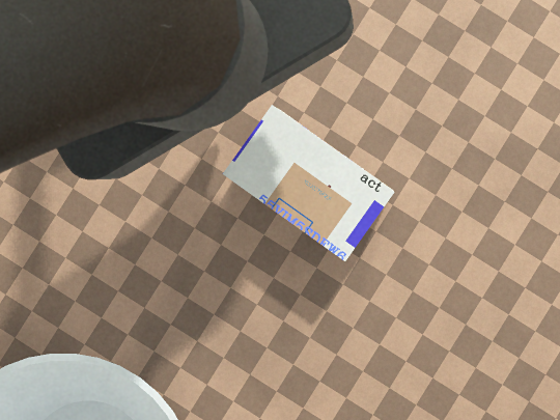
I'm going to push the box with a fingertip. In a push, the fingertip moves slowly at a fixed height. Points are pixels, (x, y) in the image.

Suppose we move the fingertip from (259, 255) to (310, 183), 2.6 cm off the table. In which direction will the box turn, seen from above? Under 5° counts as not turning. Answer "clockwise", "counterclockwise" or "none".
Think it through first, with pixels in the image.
In the image, it goes mostly up.
The center of mass is at (311, 182).
The push's line passes through the center of mass.
Pushing up, through the center of mass, slides it with almost no turn.
Answer: none
